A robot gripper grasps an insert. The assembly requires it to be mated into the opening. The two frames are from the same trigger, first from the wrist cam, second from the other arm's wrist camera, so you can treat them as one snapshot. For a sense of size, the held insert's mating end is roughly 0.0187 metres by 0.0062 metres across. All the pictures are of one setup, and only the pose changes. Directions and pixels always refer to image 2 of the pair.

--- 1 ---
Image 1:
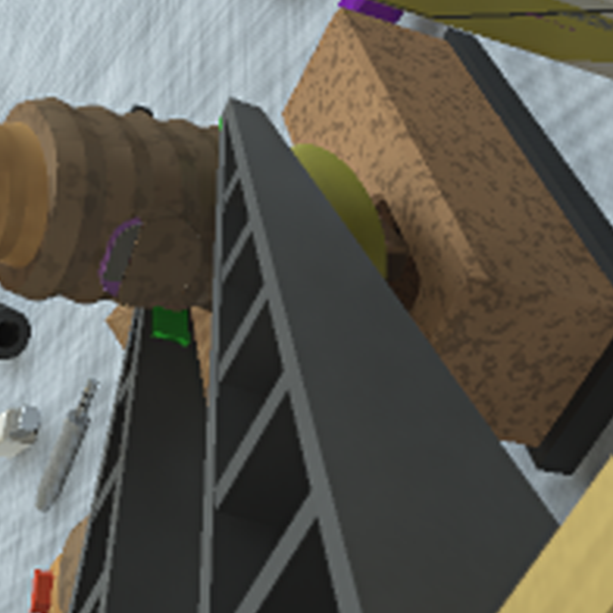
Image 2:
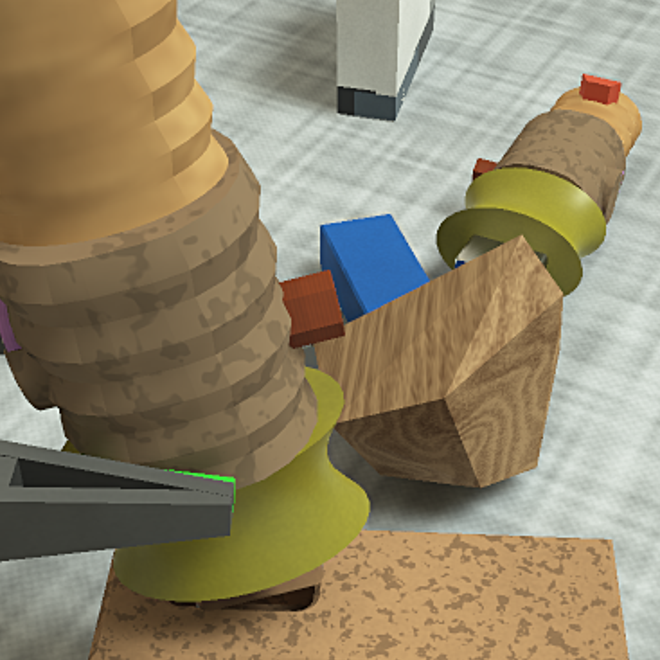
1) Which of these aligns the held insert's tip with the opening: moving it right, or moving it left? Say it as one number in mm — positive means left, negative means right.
3

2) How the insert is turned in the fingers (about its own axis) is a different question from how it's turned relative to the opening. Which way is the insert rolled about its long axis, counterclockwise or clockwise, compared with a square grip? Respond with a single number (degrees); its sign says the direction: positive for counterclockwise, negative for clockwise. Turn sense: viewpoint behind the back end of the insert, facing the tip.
12
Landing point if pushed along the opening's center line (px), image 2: x=261, y=590

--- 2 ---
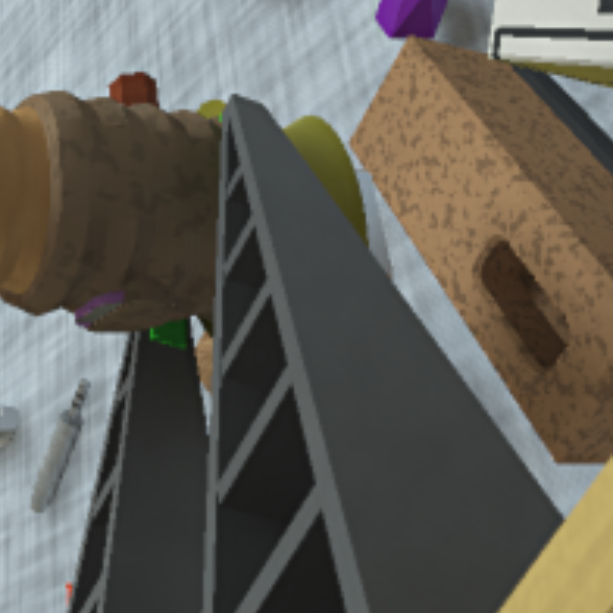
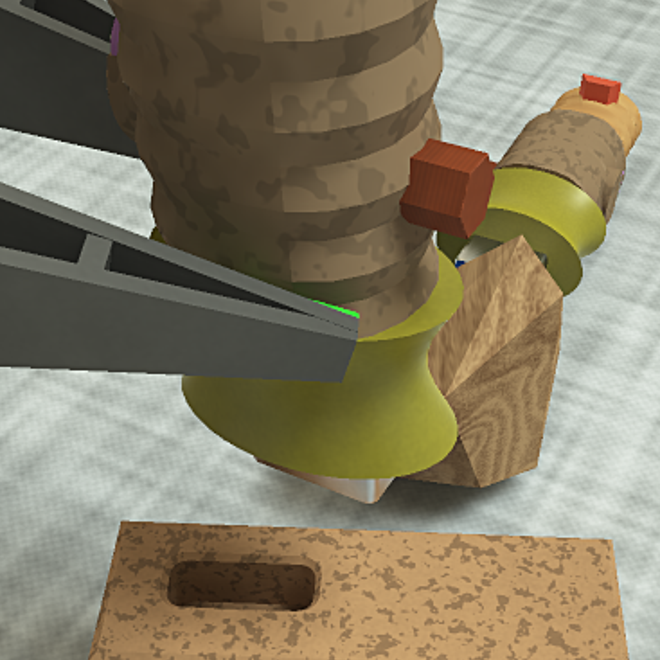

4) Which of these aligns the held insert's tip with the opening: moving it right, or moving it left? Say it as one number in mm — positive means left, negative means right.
12

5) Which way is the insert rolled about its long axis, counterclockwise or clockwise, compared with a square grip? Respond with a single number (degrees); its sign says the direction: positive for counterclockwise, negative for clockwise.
-27
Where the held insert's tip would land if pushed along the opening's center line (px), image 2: x=326, y=587
